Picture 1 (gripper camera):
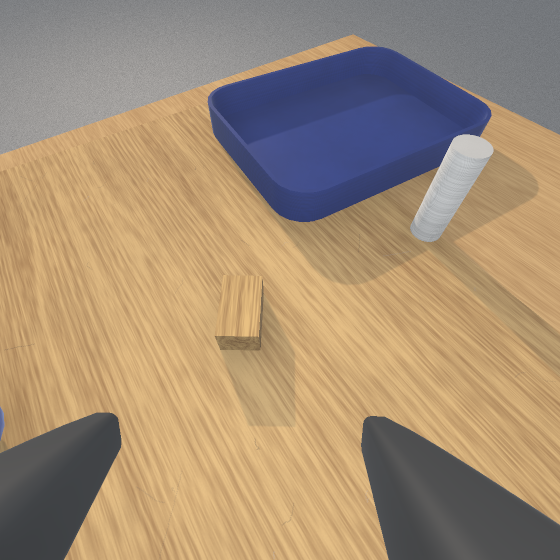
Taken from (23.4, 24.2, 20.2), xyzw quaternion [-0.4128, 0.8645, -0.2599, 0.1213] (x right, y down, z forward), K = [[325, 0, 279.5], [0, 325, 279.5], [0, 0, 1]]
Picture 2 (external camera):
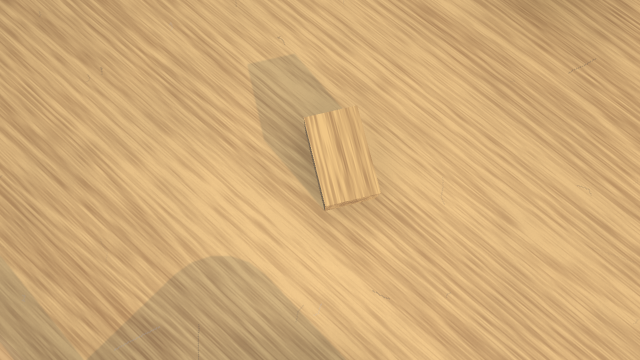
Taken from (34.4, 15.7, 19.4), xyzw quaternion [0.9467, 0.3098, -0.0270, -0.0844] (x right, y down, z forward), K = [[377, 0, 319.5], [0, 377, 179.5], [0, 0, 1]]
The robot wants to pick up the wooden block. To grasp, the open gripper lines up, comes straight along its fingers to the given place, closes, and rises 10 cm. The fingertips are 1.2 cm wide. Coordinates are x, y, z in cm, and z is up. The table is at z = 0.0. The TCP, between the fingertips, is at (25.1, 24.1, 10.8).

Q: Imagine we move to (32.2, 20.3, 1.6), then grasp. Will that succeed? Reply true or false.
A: true

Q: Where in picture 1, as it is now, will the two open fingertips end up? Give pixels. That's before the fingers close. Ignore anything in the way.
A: (188, 318) and (289, 319)

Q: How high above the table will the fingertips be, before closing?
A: 1.6 cm

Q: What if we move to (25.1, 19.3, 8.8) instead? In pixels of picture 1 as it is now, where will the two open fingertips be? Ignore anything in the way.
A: (265, 350) and (439, 352)

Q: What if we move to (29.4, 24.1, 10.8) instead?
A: (64, 317) and (263, 320)

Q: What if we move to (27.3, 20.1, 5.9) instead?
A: (225, 349) and (364, 351)

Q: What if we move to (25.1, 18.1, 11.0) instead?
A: (292, 303) and (489, 306)
